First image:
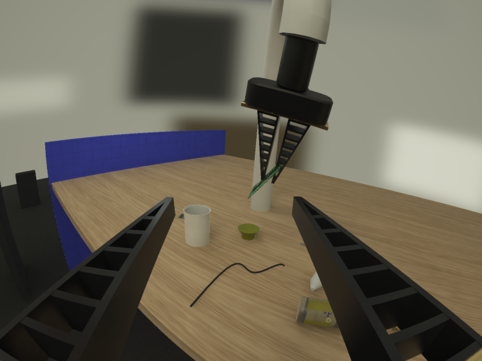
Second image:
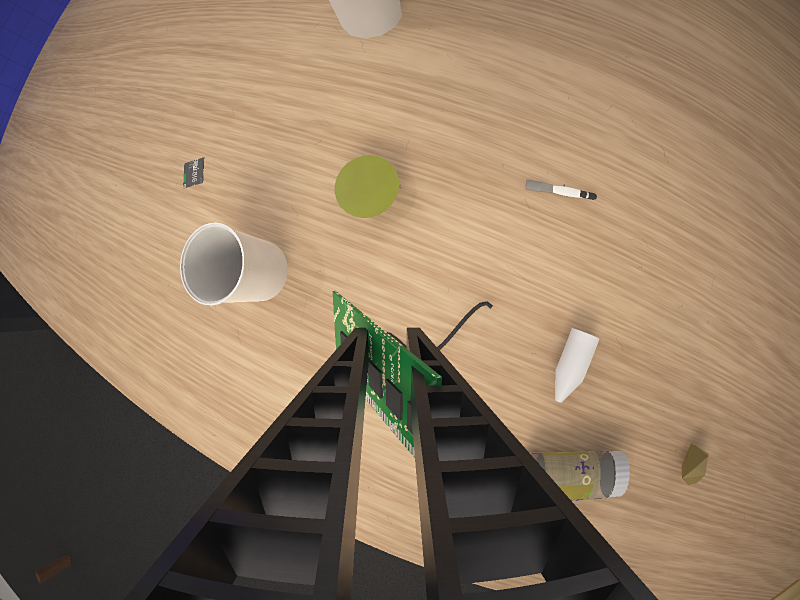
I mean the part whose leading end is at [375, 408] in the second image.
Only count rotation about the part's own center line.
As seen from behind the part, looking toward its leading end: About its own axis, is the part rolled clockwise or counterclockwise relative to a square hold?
Counterclockwise
